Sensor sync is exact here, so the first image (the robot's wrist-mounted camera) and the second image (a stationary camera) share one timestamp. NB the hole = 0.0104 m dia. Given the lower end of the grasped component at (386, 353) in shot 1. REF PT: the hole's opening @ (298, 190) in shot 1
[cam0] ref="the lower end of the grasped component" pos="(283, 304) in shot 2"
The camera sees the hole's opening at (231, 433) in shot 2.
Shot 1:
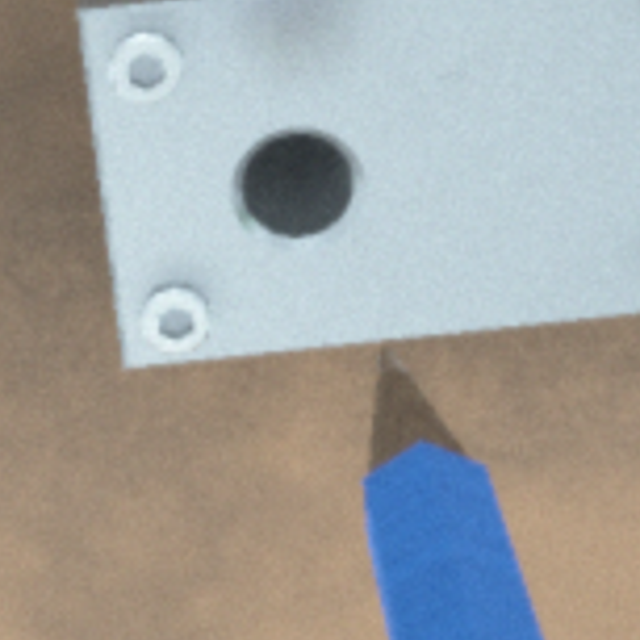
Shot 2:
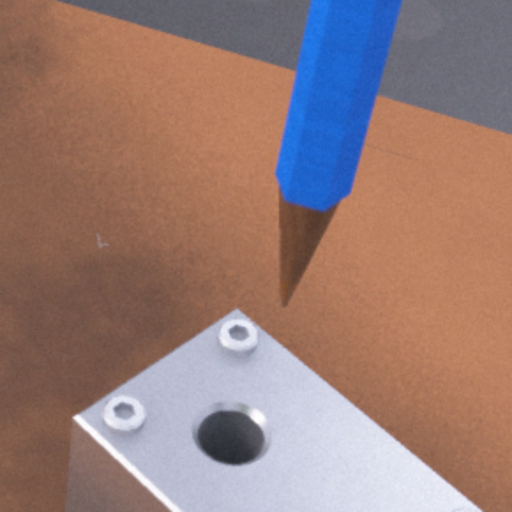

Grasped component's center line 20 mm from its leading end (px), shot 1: (421, 484)
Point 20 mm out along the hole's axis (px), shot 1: (318, 282)
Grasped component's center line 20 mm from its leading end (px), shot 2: (309, 198)
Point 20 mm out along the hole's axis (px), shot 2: (250, 349)
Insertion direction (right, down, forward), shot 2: [-0.05, 0.63, 0.77]
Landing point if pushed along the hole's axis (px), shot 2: (249, 449)
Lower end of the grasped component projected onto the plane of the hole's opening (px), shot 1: (341, 188)
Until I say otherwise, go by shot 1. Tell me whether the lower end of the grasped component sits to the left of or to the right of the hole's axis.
Right
